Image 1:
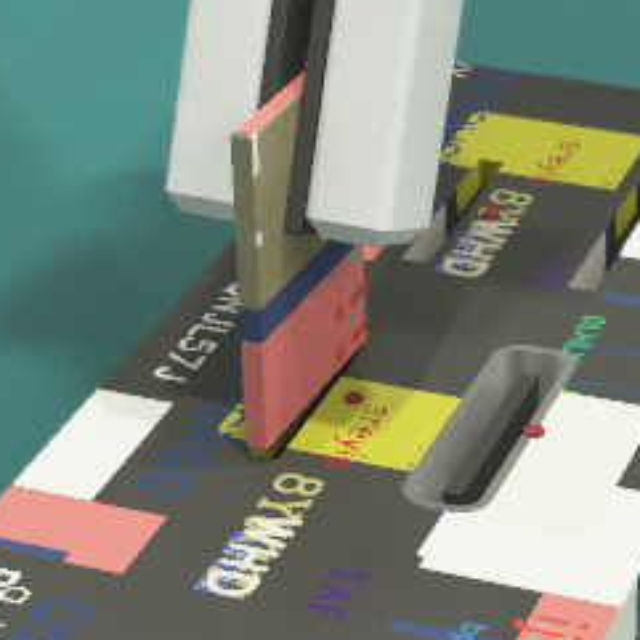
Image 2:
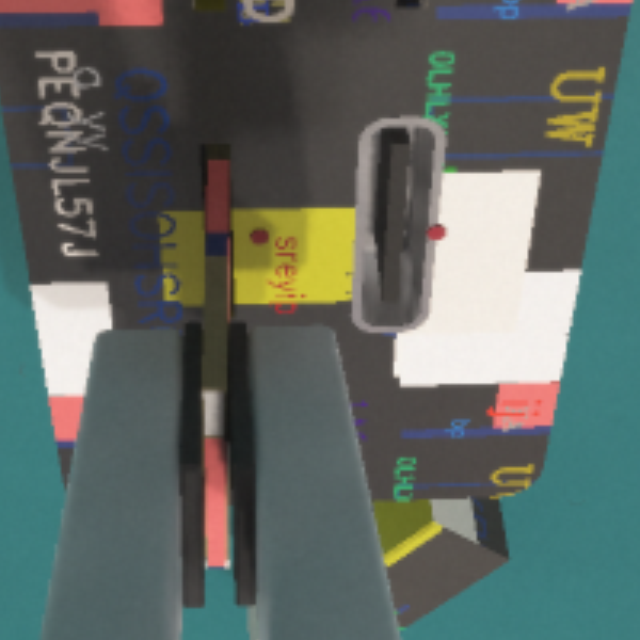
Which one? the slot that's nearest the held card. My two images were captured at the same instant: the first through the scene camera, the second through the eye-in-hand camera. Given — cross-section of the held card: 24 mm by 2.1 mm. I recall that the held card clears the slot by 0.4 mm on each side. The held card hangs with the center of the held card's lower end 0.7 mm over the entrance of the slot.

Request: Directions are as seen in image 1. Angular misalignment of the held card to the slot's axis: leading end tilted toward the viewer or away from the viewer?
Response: Toward
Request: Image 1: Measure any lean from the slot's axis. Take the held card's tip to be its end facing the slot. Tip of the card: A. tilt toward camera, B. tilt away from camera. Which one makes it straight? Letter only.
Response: B
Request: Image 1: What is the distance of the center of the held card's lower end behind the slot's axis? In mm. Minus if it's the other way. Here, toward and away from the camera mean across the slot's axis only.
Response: -1.2
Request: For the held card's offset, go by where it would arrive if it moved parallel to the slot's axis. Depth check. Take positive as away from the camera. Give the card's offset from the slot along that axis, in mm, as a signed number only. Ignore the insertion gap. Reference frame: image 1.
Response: -1.2
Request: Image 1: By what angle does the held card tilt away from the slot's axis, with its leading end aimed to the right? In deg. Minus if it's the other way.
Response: 0
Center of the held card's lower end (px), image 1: (308, 392)
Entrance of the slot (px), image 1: (313, 392)
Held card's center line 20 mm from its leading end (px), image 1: (301, 205)
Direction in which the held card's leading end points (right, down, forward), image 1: [0.00, 0.86, 0.51]
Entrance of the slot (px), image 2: (218, 236)
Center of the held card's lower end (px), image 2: (219, 250)
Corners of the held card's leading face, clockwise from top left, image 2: (207, 158), (229, 158), (230, 332), (211, 332)
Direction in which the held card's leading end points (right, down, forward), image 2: [-0.04, -0.65, 0.76]
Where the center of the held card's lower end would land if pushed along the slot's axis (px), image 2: (219, 245)
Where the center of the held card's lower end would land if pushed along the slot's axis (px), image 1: (308, 398)
